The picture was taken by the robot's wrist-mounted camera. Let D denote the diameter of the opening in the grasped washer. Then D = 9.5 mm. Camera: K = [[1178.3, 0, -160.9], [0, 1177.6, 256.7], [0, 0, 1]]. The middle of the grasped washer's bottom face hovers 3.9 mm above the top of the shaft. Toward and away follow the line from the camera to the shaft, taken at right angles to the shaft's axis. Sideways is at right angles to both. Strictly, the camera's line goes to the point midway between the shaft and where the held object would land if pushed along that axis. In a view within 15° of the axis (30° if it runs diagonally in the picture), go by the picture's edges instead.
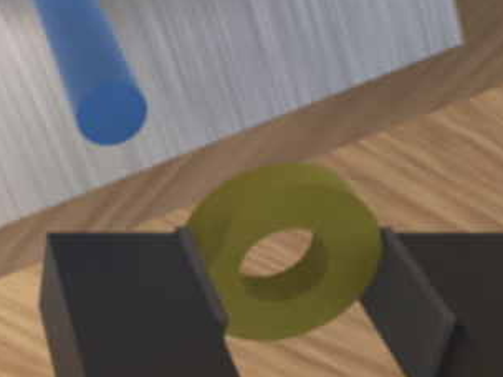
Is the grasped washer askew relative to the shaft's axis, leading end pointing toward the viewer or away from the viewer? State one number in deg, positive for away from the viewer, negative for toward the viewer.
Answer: -1
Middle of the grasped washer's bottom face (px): (268, 241)
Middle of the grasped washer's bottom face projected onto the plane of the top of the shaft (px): (258, 222)

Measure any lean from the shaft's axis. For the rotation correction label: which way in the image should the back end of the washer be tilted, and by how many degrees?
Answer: Left, 2°

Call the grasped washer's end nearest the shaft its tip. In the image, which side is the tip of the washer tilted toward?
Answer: Left
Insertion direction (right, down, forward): [0.00, -0.56, 0.83]
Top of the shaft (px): (111, 114)
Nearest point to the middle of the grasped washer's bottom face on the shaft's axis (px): (118, 132)

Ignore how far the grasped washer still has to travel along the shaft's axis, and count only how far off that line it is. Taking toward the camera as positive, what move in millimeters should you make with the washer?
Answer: 21 mm

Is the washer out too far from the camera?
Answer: Yes
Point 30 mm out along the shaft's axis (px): (179, 278)
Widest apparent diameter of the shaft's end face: 73 px
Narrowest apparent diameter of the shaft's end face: 61 px
